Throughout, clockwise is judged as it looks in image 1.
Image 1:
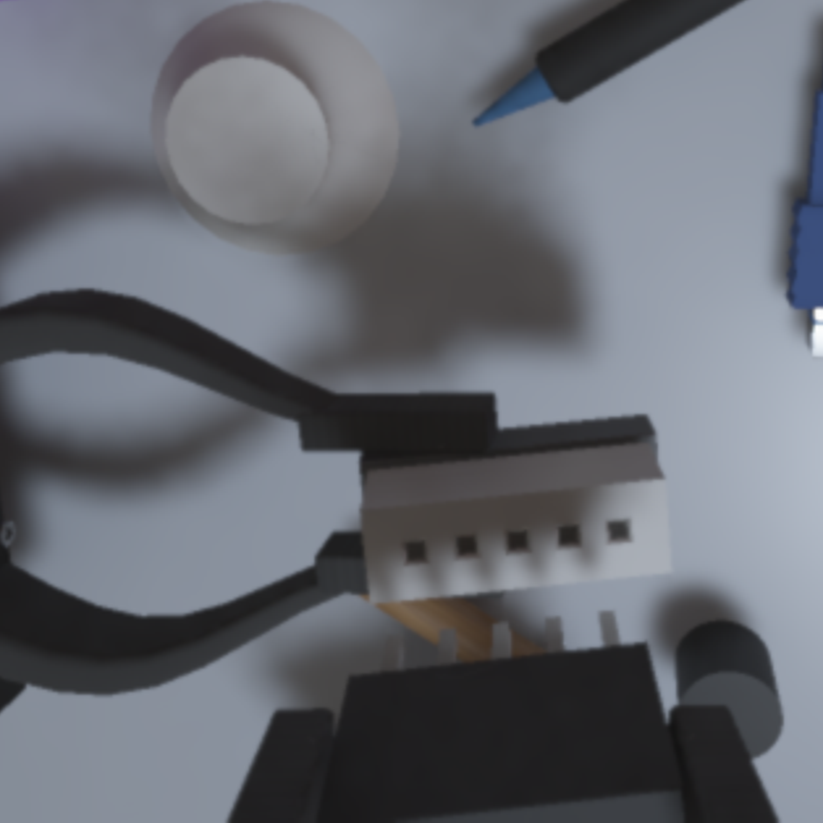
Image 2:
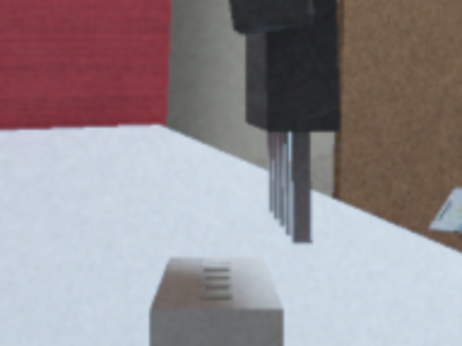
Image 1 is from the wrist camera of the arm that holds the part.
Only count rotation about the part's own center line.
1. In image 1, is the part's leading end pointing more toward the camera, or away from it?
away

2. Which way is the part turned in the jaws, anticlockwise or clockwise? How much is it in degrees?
anticlockwise, 6.5°
